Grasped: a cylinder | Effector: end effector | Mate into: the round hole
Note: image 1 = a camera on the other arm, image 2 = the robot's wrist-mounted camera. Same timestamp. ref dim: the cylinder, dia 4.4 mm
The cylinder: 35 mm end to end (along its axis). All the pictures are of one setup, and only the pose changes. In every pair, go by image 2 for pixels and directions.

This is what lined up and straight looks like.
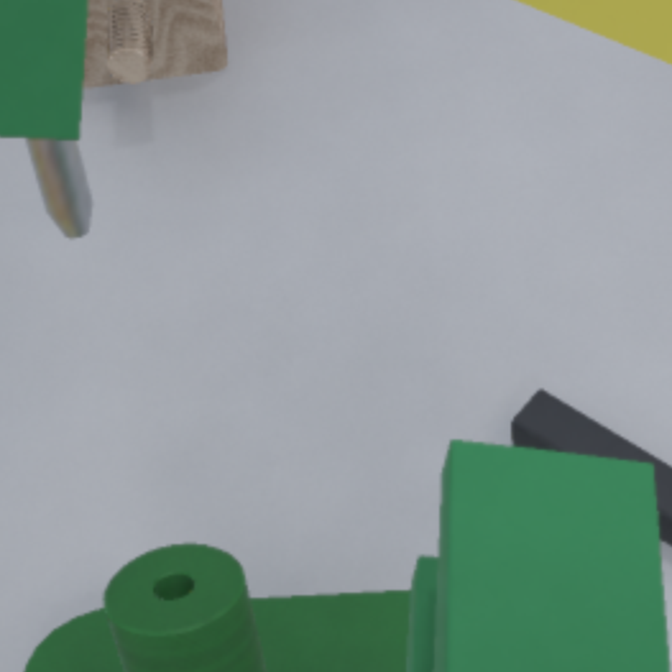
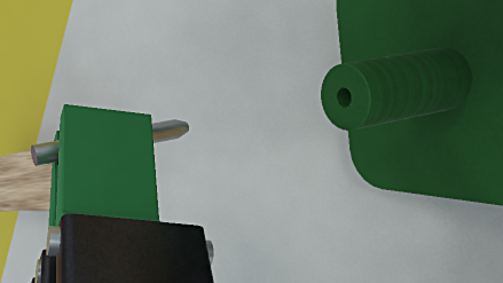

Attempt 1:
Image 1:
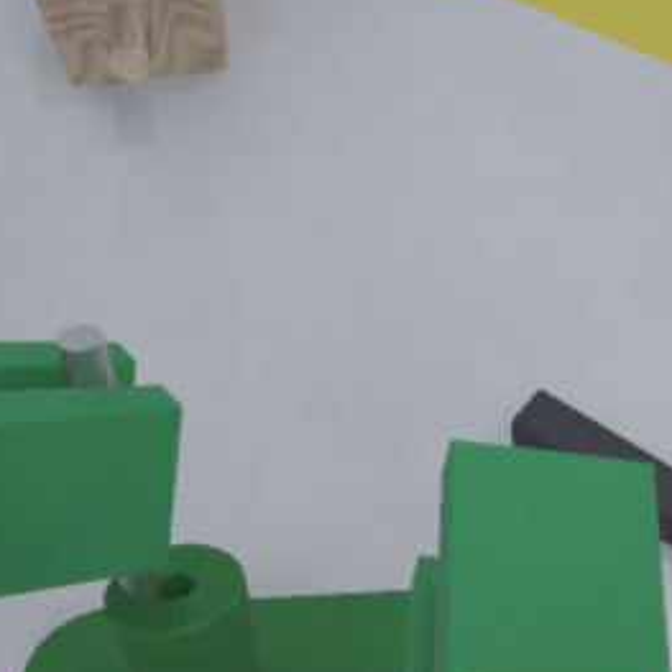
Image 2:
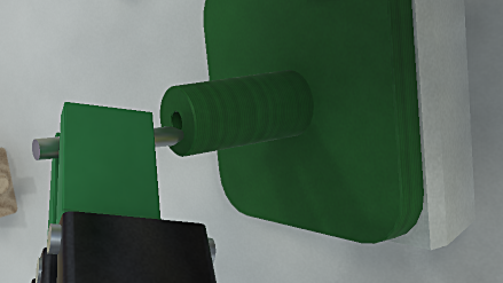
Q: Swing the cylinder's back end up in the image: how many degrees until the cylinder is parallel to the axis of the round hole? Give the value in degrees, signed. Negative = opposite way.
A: -3.4

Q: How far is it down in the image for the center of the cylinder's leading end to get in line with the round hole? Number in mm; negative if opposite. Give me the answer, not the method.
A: -3

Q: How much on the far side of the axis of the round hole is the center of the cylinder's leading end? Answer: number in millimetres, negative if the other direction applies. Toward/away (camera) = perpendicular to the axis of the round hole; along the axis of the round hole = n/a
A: -2
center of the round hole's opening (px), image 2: (176,121)
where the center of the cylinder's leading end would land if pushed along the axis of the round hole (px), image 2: (182,134)

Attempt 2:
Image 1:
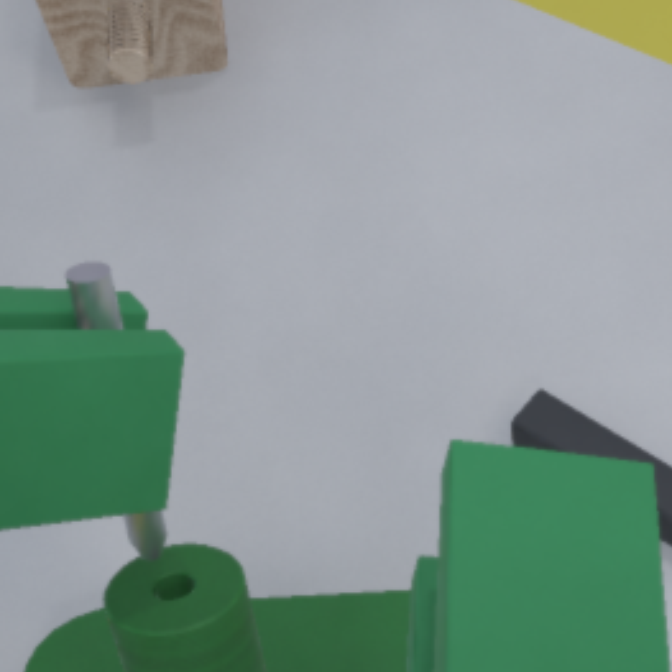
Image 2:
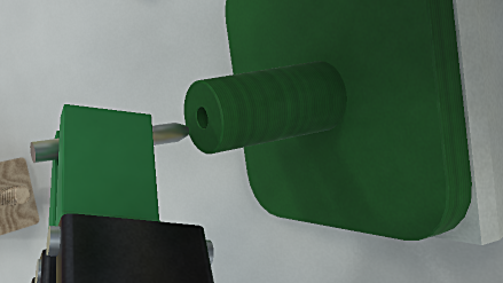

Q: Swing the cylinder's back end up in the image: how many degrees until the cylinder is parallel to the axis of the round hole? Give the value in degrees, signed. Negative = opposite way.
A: -2.4

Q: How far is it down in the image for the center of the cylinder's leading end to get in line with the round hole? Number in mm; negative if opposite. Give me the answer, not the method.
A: -2

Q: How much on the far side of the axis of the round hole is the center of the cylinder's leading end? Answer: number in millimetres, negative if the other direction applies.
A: 3
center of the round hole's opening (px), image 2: (201,117)
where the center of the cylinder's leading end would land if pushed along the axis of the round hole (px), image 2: (197,128)

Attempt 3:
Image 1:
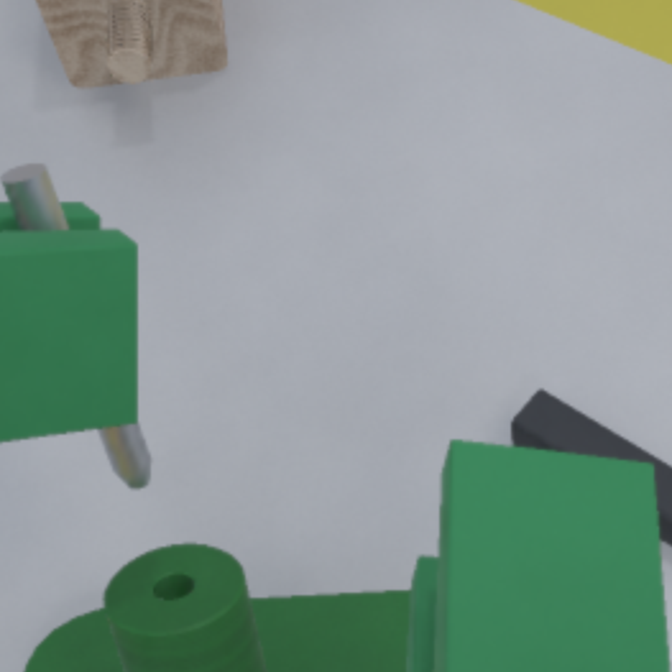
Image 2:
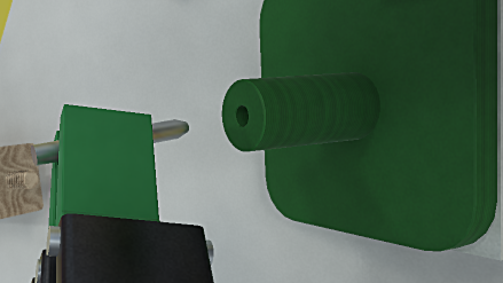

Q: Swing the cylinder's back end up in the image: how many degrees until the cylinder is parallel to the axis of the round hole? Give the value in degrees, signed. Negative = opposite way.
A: 4.9

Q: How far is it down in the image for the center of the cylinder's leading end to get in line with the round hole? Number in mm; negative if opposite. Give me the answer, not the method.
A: -1

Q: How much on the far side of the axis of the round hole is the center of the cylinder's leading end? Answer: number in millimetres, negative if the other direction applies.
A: 2
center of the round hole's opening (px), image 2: (241,116)
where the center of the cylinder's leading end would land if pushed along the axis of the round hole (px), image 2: (235,122)
